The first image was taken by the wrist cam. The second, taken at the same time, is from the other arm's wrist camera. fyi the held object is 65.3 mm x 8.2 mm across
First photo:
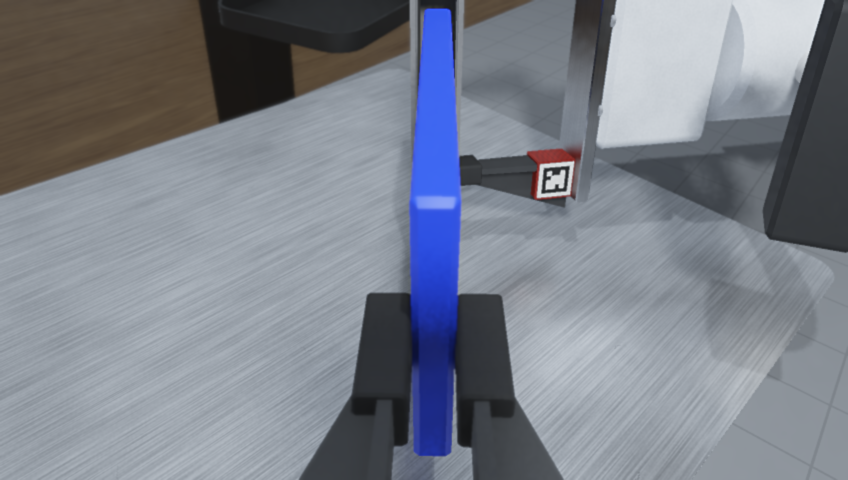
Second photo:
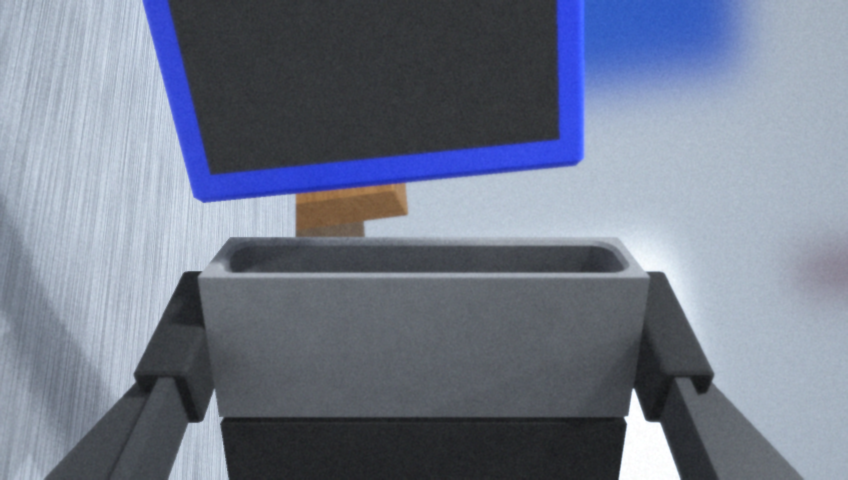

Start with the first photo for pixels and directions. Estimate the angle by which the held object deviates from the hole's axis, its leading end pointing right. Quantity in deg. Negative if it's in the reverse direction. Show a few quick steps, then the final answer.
Leading end at [436, 106]
50 mm back along its center line: [435, 177]
If it were straight, that would be at [433, 159]
The difference has a component of 2.0 px right
At about 3.65 px/mm, that's 2.0 / 3.65 = 0.5 mm
Its tail end leans asin(0.5 / 50) = 1° that way, so its leading end points left
=> -1
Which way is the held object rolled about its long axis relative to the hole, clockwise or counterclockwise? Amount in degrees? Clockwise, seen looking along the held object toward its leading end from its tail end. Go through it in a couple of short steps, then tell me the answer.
Across its leading end, its midline runs from [428, 106] to [444, 106]
Matched to the hole, that would run from [428, 106] to [444, 106]
So it's rolled about 0°
=> 0 deg
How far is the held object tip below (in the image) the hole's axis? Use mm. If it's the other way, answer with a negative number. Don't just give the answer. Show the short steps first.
Leading end at [436, 106], hole at [436, 78]
Gap along the axis ≈ 14.3 mm
Pushed straight in, it lands at [437, 95]
Its miss has a component of 16.8 px toward the bottom of the picture
Scale that way ≈ 2.76 px/mm
Offset = 16.8 / 2.76 = 6.1 mm
=> 6.1
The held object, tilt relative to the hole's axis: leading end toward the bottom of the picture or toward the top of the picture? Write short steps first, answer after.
Leading end at [436, 106]
50 mm back along its center line: [435, 177]
If it were straight, that would be at [433, 159]
The difference has a component of 17.5 px toward the bottom of the picture
At about 3.4 px/mm, that's 17.5 / 3.4 = 5.1 mm
Its tail end leans asin(5.1 / 50) = 6° that way, so its leading end points toward the top of the picture
=> Up
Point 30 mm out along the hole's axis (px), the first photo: [434, 102]
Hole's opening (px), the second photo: [424, 255]
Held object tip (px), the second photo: [388, 179]
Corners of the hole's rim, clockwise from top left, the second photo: [239, 241], [608, 241], [630, 271], [217, 271]
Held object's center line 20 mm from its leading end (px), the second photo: [372, 59]
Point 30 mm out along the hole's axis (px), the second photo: [424, 85]
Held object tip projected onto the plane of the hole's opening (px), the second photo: [390, 256]
